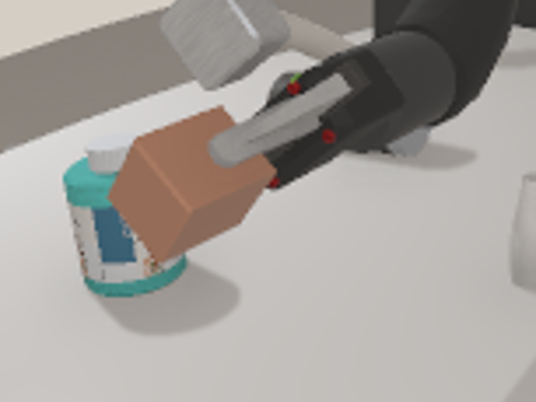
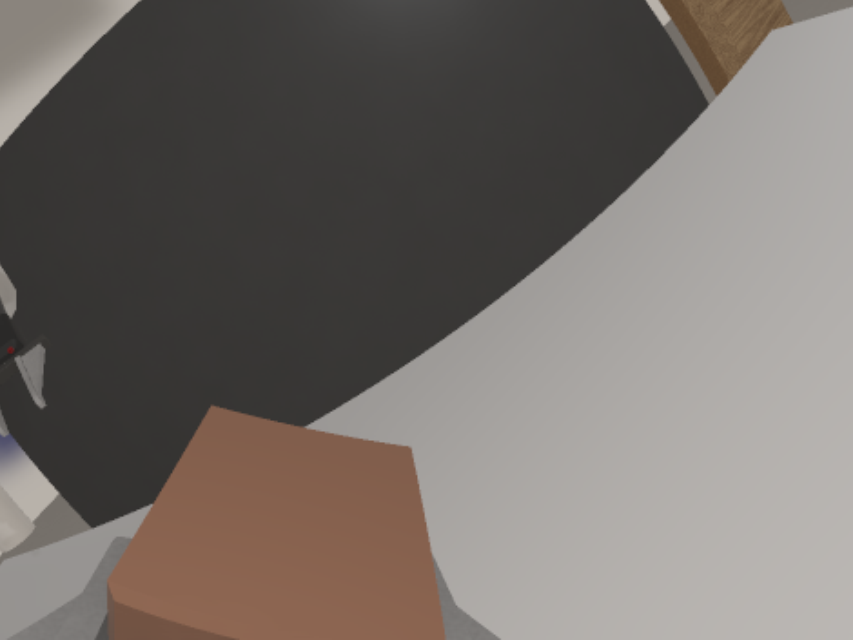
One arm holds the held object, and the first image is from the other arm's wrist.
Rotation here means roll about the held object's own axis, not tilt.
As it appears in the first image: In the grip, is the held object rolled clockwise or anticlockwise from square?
anticlockwise
